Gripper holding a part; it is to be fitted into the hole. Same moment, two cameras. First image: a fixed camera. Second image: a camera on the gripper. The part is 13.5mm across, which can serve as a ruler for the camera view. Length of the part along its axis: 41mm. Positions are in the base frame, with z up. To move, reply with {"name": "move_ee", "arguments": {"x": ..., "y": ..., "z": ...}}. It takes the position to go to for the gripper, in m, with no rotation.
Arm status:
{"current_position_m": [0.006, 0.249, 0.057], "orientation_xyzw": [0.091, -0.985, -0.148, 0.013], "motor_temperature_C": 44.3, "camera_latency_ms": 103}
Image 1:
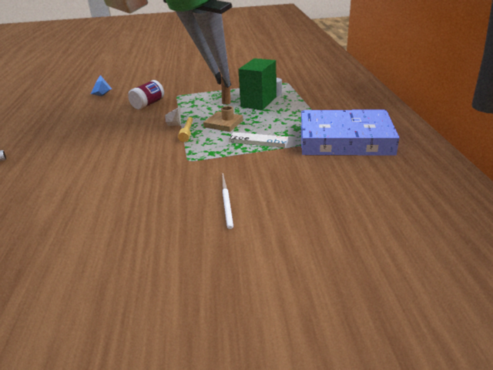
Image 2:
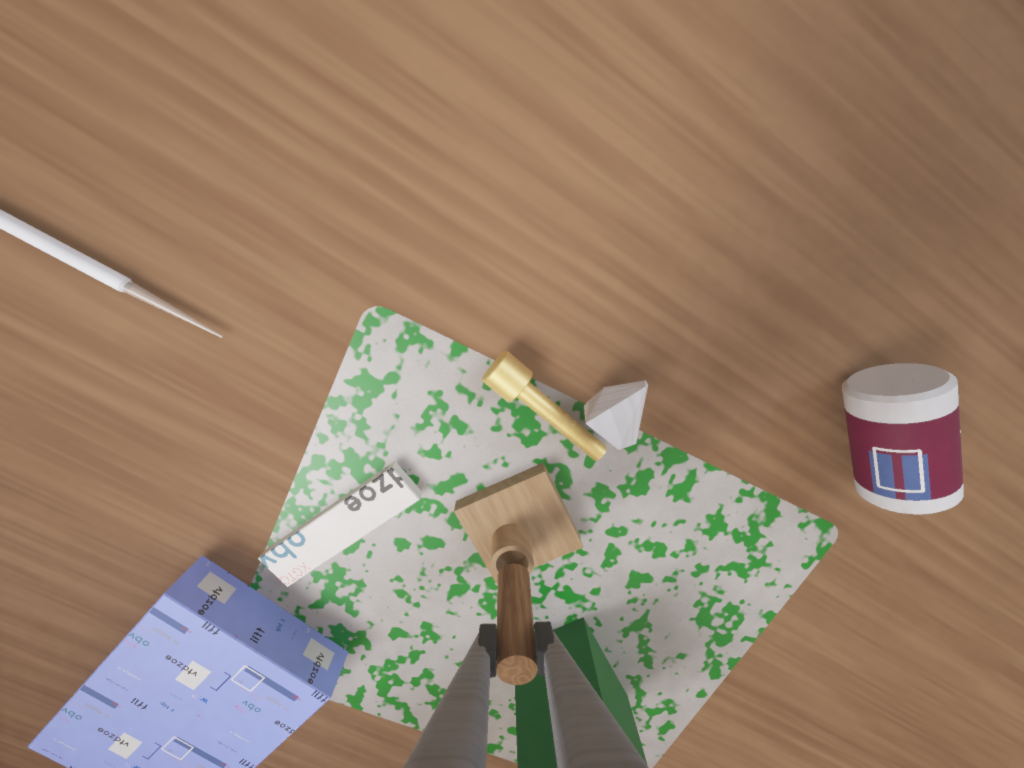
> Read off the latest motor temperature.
44.3 C
